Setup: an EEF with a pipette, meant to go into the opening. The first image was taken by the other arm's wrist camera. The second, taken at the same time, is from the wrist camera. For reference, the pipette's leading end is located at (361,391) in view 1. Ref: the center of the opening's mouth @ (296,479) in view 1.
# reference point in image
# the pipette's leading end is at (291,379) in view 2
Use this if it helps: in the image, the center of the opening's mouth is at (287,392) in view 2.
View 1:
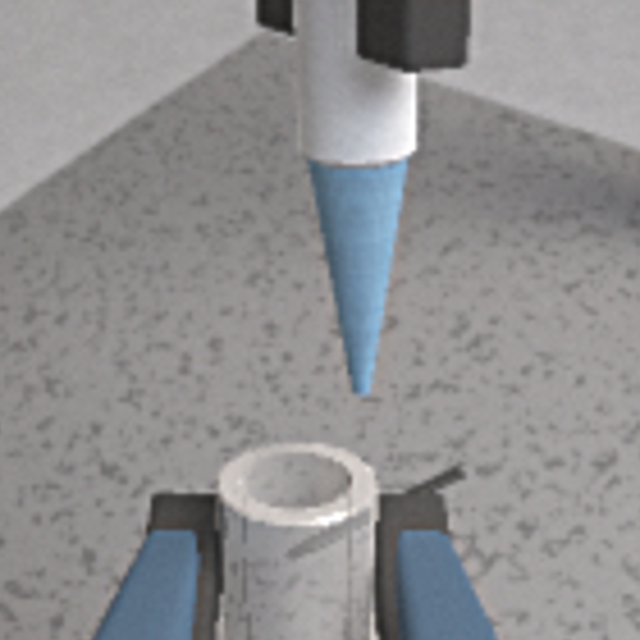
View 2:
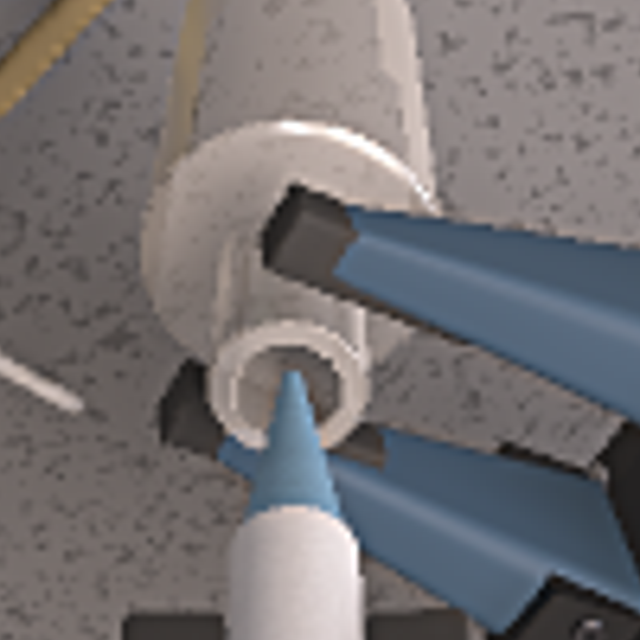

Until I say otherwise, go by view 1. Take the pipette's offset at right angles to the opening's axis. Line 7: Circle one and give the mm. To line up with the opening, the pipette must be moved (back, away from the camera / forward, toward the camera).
Forward, toward the camera, 4 mm
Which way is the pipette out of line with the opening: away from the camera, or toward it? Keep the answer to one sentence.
It is out of line away from the camera.
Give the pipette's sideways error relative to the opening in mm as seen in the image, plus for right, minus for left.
+8 mm
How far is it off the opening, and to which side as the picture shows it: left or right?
8 mm to the right
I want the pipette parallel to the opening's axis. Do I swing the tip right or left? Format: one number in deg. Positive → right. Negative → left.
-2
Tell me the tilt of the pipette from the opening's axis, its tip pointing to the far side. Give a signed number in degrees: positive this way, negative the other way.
2
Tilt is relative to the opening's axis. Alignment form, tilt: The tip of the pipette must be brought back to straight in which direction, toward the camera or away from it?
The tip must be brought back 2° toward the camera.
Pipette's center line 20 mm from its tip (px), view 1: (358,240)
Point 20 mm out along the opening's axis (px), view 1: (295,333)
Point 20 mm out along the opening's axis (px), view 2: (285,486)
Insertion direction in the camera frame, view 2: [0.00, -0.58, 0.82]
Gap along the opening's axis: 11 mm
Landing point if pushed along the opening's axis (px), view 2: (292,332)
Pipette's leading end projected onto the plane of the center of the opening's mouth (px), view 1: (359,465)
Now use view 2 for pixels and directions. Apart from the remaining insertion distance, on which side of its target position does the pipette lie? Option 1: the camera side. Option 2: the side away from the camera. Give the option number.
1
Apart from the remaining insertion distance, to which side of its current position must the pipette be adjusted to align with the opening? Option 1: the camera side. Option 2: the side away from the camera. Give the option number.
2
